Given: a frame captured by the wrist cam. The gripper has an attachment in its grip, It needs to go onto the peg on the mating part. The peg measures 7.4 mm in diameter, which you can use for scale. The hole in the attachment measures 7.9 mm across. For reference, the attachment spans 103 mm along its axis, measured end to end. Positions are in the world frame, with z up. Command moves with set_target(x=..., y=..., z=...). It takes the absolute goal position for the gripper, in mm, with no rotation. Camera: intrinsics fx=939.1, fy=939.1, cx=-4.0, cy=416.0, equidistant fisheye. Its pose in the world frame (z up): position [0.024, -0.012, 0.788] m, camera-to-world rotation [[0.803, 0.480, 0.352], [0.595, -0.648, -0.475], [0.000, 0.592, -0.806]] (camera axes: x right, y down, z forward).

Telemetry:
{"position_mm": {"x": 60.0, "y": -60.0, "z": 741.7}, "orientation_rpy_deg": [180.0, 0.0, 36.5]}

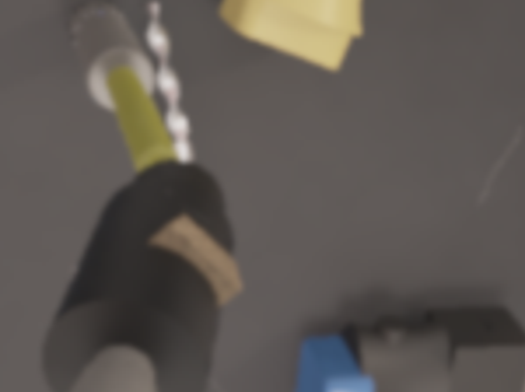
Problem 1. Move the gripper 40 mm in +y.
set_target(x=60.0, y=-20.0, z=741.7)
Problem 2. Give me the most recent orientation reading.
[180.0, 0.0, 36.5]
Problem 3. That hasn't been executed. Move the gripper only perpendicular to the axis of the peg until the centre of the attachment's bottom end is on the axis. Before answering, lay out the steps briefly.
Now at {"x": 60.0, "y": -60.0, "z": 741.7}
Move by {"x": -0.1, "y": -0.2, "z": 0.0}
x: 60.0 - 0.1 = 59.9
y: -60.0 - 0.2 = -60.2
z: 741.7 + 0.0 = 741.7
Answer: set_target(x=59.9, y=-60.2, z=741.7)
